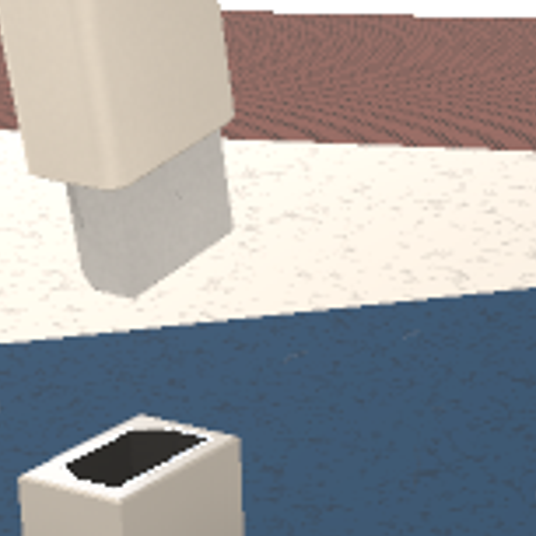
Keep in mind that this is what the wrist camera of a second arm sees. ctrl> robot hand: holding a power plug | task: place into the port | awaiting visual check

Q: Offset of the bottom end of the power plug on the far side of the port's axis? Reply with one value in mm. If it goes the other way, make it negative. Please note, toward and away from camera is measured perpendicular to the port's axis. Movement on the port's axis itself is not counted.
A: -1.4
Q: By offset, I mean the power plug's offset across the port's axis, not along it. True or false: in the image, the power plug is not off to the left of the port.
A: True
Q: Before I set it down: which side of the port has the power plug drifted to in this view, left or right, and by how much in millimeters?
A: Right, 4.0 millimeters
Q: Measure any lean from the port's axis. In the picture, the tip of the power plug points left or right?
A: right
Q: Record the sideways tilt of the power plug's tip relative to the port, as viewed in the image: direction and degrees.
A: Right, 5.9°
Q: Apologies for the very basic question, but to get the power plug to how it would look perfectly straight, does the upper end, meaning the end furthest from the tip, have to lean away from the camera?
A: Yes
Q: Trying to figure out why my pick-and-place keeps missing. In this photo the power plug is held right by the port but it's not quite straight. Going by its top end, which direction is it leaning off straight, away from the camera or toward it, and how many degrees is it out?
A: Toward the camera, 8.1°
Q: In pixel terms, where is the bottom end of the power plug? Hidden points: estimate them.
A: x=151, y=257
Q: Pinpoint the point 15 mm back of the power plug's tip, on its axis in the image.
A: x=131, y=138
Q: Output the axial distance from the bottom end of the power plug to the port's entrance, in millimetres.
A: 25.6 mm
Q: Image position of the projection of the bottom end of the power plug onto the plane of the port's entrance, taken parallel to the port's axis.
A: x=162, y=457
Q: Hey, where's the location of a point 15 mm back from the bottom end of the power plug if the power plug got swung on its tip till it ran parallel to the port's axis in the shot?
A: x=144, y=131
